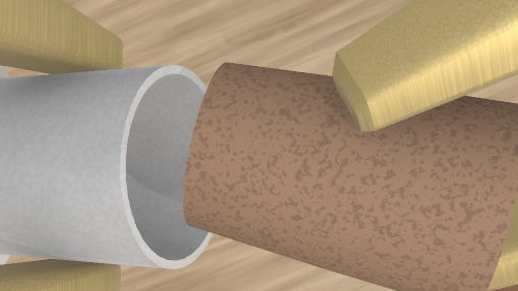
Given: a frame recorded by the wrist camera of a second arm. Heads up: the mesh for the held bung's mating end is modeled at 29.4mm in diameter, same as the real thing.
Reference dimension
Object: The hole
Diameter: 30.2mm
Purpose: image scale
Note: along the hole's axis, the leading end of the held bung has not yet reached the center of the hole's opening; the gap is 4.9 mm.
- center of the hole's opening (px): (179, 167)
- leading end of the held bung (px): (210, 145)
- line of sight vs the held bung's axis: 78°
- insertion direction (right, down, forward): [-0.86, -0.02, 0.52]
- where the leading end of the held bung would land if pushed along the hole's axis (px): (183, 145)
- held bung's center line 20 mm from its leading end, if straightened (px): (329, 143)
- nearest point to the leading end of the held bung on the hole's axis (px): (205, 167)
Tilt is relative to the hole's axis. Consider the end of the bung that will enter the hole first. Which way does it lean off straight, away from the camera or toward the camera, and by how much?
Toward the camera, 16°
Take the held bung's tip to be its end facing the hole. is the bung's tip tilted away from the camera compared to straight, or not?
no
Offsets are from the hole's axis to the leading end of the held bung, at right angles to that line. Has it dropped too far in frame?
No
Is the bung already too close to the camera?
No
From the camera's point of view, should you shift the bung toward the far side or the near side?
The near side
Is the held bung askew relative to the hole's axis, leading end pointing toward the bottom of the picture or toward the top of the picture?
up
